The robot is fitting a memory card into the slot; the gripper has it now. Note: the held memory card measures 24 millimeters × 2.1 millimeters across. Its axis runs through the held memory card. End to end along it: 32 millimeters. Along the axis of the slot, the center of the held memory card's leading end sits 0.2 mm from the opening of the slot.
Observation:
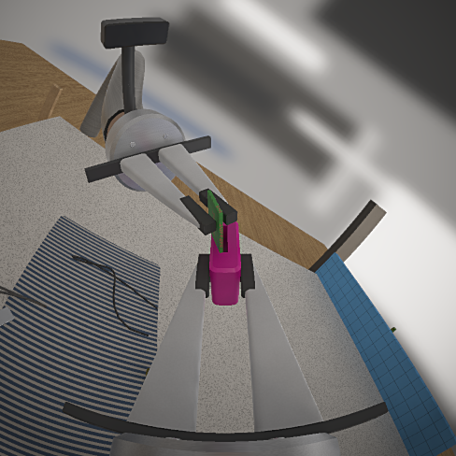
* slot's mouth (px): (224, 237)
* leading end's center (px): (215, 240)
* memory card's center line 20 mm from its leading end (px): (214, 216)
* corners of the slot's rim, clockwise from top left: (221, 225), (227, 225), (227, 251), (221, 251)
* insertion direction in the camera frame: [0.00, 0.89, 0.46]
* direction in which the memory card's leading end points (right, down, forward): [0.00, 0.89, 0.46]
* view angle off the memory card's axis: 45°
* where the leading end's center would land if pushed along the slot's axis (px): (215, 240)
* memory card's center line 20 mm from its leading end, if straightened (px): (214, 216)

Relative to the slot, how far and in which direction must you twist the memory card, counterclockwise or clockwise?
Twist it 19° clockwise.

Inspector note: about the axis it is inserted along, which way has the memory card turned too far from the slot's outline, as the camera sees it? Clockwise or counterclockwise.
counterclockwise

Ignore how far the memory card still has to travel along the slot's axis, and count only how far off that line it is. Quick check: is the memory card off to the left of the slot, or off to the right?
It's off to the left.

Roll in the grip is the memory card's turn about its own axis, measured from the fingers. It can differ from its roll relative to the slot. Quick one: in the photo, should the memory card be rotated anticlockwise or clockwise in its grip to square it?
It should be rotated anticlockwise in its grip.

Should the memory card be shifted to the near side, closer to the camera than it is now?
No

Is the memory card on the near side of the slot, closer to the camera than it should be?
Yes
